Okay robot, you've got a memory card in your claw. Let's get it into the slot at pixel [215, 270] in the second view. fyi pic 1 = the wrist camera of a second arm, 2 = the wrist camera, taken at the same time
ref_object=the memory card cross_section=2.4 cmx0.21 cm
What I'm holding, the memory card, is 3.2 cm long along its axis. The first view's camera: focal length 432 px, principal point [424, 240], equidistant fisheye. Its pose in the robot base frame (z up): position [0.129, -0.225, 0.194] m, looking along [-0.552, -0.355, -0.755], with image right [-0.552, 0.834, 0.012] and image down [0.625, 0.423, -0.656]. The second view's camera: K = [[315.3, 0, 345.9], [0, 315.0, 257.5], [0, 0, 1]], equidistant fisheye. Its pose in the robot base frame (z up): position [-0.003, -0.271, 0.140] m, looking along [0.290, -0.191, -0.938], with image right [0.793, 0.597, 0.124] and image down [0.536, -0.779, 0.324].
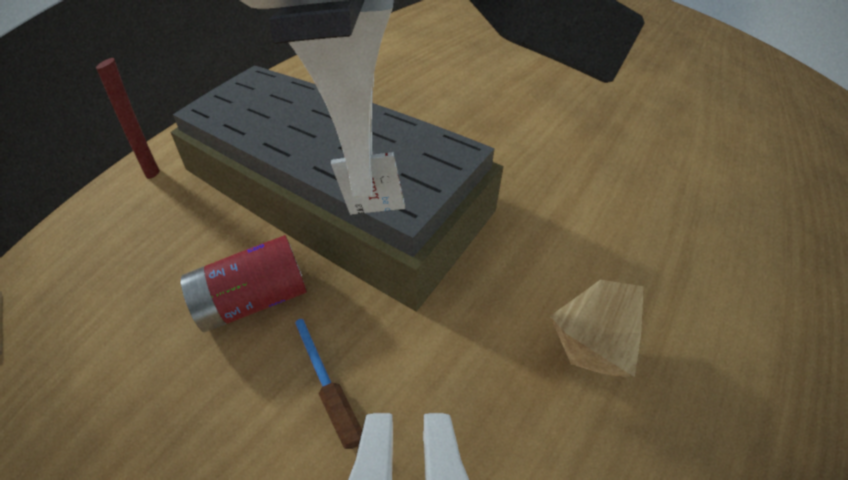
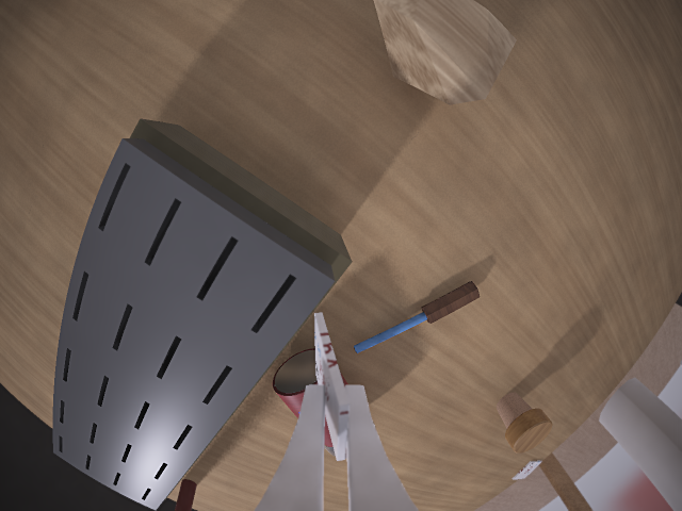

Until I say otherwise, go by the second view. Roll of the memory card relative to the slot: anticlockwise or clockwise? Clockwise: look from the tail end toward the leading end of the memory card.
Anticlockwise

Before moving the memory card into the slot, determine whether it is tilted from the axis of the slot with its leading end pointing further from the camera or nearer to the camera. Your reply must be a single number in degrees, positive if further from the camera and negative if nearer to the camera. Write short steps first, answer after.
Leading end at [318, 345]
30 mm back along its center line: [340, 429]
If it were straight, that would be at [325, 422]
The difference has a component of 7.6 px further from the camera
At about 3.06 px/mm, that's 7.6 / 3.06 = 2.5 mm
Its tail end leans asin(2.5 / 30) = 5° that way, so its leading end points nearer to the camera
So: -5

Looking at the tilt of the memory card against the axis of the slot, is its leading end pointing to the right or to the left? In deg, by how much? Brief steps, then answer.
Leading end at [318, 345]
30 mm back along its center line: [340, 429]
If it were straight, that would be at [325, 422]
The difference has a component of 18.3 px to the right
At about 4.39 px/mm, that's 18.3 / 4.39 = 4.2 mm
Its tail end leans asin(4.2 / 30) = 8° that way, so its leading end points to the left
So: 8° left

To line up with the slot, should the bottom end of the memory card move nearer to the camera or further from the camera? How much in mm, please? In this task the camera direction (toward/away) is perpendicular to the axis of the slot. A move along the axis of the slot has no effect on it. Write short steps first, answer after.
The second view: leading end at [318, 345], slot at [215, 270]
The first view: leading end at [377, 209], slot at [420, 182]
Let g be the gap along the axis, d the offset away from the second view's camera, and s the offset to the right in the second view
s ≈ 35.2 mm
In the second view it looks 1.1 mm out along the axis: 0.44 g + 0.82 d - 0.36 s = 1.1
In the first view it looks -11.8 mm out along the axis: 0.75 g + 0.16 d - 0.64 s = -11.8
Solving: g = 12.1 mm, d = 10.3 mm
So: 10.3 mm nearer

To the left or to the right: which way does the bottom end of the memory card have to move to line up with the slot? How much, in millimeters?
35.2 mm left

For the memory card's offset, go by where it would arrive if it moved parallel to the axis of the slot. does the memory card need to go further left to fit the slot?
yes
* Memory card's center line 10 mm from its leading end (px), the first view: [372, 195]
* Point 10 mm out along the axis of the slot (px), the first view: [420, 167]
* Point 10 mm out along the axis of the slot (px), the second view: [206, 283]
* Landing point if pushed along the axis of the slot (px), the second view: [316, 324]
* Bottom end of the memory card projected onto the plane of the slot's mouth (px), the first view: [379, 228]

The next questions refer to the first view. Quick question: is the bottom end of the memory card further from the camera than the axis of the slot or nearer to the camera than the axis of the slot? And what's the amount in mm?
30.4 mm nearer
